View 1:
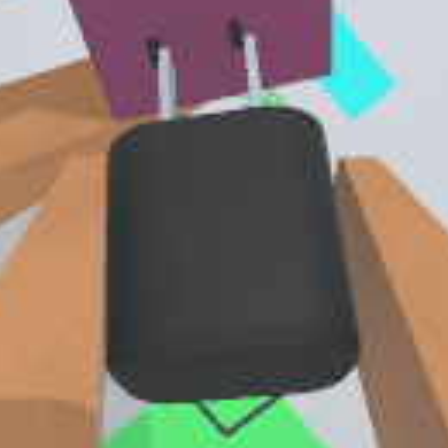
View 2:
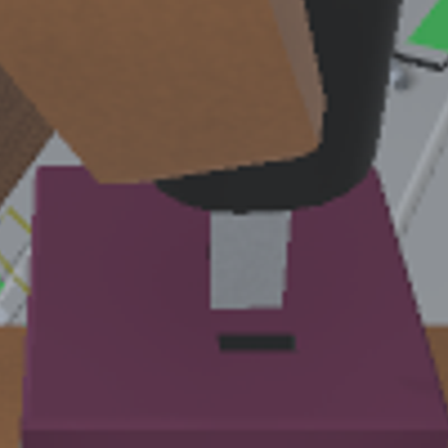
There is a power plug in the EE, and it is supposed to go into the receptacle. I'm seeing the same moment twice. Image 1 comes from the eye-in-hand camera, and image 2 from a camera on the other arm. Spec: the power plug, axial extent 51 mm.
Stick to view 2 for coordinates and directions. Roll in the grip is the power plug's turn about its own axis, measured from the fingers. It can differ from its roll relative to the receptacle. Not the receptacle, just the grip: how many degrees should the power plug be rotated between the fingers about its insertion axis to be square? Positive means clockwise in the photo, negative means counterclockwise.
12°

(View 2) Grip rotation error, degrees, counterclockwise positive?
+12°

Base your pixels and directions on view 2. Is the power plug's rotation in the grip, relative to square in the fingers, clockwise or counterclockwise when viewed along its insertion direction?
Counterclockwise

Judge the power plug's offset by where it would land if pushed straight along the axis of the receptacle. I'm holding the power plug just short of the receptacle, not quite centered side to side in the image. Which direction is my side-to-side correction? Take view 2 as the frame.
Rightward.

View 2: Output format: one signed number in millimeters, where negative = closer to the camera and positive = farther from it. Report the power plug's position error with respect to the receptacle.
1.3

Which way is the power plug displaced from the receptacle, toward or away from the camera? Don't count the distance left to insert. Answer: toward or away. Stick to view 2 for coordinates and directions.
away

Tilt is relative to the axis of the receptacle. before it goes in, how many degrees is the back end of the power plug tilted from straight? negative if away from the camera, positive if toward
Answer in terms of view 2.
+6°
